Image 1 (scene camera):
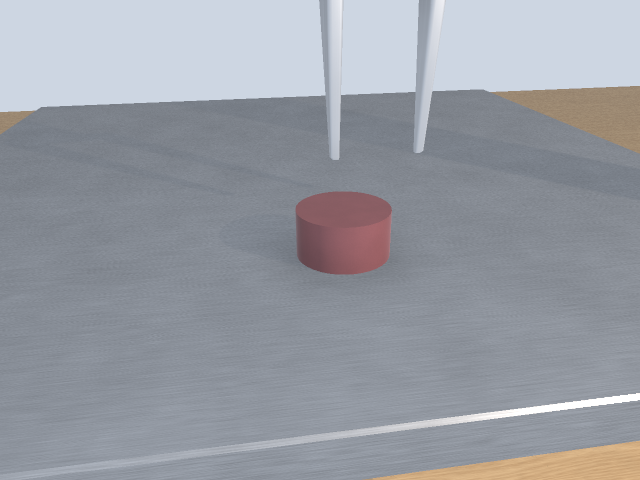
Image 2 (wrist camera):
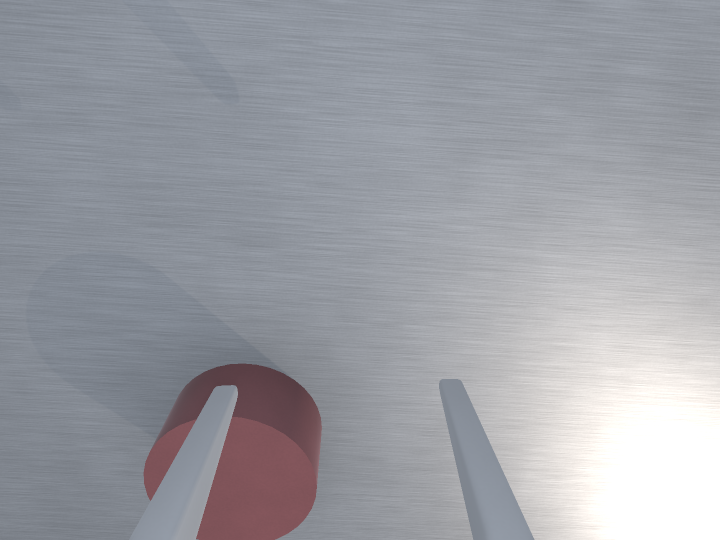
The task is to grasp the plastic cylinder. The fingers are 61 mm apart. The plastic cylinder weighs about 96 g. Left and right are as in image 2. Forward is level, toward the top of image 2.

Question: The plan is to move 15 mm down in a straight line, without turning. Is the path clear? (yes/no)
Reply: yes
